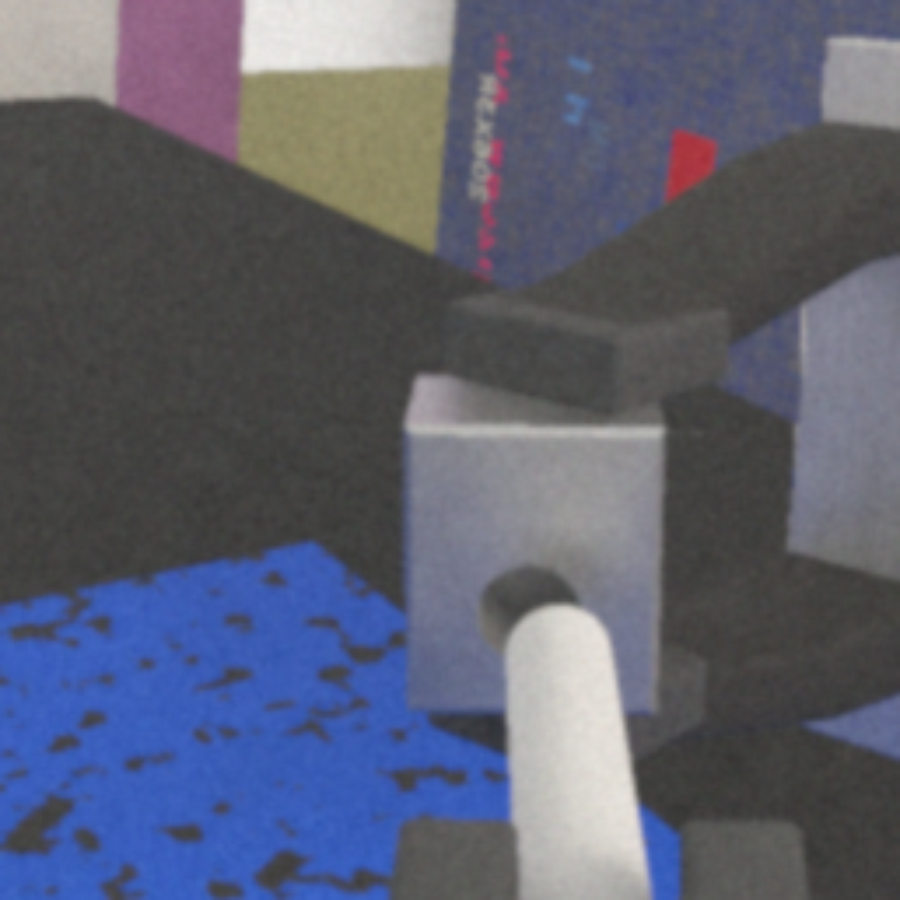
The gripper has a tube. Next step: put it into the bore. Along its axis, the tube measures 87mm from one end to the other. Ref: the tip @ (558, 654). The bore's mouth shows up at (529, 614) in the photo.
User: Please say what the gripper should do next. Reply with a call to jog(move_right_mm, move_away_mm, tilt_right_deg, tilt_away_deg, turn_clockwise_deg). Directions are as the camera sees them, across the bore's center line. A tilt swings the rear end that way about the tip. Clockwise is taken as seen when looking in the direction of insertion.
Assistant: jog(-2.8, 0.0, -3, 0, 0)
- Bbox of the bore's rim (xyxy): [477, 566, 580, 662]
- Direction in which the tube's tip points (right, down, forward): [-0.05, -0.22, 0.97]
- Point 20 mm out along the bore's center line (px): (525, 716)
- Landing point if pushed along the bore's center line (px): (558, 614)
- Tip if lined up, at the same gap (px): (527, 654)
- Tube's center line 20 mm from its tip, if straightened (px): (558, 768)
